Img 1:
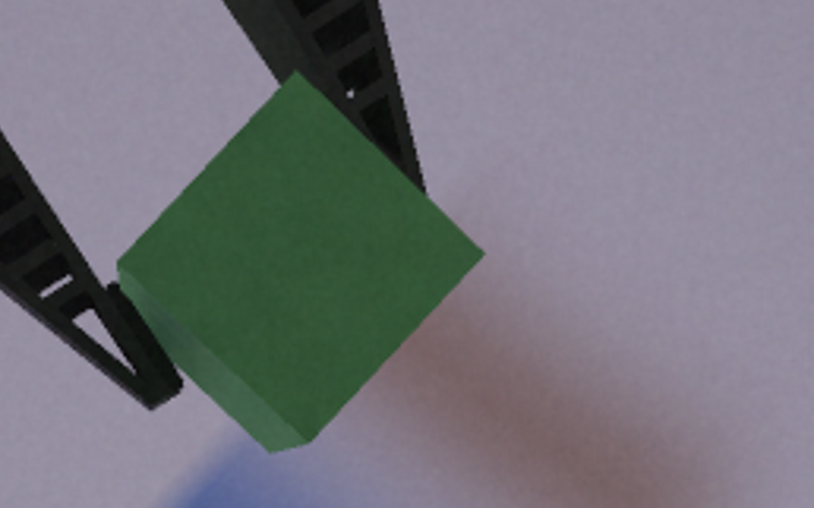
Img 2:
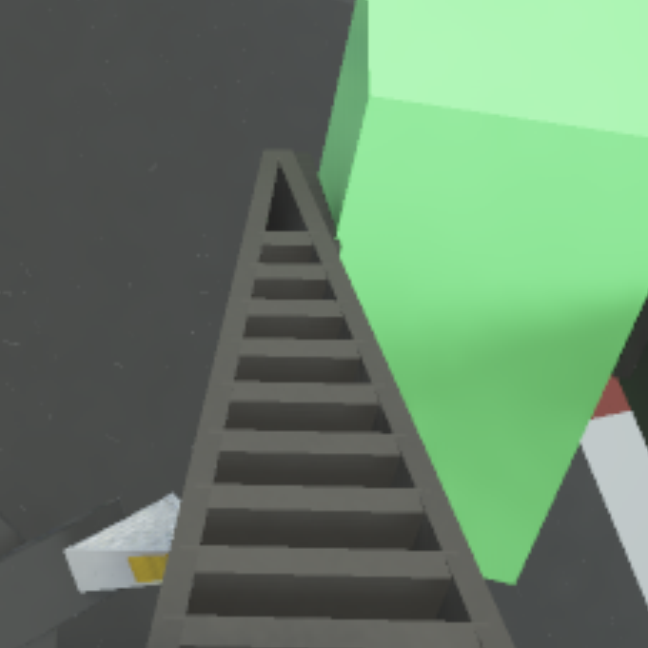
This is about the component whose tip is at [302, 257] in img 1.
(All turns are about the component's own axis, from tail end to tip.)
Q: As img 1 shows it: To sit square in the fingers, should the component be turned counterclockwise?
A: no
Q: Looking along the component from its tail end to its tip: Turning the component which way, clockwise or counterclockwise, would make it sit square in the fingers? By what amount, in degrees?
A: counterclockwise, 14°
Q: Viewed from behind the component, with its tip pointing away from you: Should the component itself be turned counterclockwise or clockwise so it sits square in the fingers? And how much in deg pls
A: counterclockwise, 14°
